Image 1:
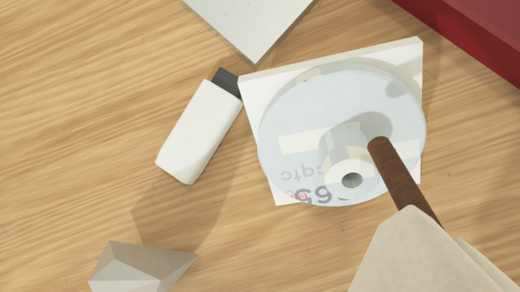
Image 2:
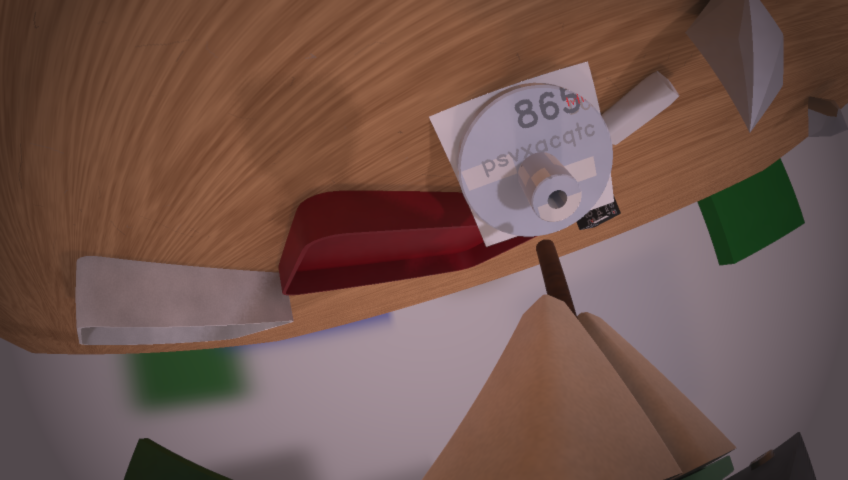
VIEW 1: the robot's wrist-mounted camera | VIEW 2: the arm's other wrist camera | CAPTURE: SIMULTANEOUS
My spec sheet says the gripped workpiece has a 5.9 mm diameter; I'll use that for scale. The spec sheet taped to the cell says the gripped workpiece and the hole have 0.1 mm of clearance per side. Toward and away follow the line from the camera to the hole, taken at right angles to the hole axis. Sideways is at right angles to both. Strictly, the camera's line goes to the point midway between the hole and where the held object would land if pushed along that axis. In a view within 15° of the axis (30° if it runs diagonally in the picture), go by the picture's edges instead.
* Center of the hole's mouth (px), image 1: (352, 180)
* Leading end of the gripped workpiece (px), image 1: (378, 145)
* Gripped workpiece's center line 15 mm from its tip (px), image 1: (400, 185)
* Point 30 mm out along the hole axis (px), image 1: (377, 271)
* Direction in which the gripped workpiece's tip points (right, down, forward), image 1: [-0.06, -0.60, 0.80]
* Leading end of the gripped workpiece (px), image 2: (545, 247)
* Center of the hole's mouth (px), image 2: (557, 199)
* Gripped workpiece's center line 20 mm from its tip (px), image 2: (558, 293)
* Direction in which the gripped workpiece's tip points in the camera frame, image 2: [0.13, -0.57, 0.81]
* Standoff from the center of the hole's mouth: 3 mm
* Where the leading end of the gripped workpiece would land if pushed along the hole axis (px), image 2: (542, 242)
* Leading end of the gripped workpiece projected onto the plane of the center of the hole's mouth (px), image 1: (376, 139)

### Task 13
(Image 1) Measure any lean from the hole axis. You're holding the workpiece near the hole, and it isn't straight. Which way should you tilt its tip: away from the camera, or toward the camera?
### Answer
away

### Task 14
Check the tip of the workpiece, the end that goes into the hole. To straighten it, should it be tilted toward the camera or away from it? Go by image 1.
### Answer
Away from it

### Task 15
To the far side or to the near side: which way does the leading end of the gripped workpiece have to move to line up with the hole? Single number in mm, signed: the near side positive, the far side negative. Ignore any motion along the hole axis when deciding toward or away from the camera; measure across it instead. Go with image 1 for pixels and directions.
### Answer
-12

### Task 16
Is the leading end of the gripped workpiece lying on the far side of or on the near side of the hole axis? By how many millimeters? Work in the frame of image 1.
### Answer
Near side, 12 mm

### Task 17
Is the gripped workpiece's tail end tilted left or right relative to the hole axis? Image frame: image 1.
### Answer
Right

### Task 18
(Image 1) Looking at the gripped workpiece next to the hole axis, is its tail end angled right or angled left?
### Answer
Right

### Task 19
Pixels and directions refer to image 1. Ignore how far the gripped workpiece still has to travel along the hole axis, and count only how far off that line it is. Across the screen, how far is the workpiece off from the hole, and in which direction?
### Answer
10 mm to the right

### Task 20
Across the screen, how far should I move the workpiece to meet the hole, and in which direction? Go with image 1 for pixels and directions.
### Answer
10 mm to the left

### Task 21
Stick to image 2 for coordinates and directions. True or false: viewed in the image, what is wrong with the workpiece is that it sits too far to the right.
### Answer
False

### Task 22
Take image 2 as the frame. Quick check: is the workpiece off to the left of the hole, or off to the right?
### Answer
It's off to the left.

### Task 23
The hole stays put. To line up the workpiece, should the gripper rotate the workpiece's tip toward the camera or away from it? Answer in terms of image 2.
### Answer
Rotate the tip 3° toward the camera.

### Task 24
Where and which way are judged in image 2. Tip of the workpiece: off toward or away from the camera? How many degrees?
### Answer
Away, 3°
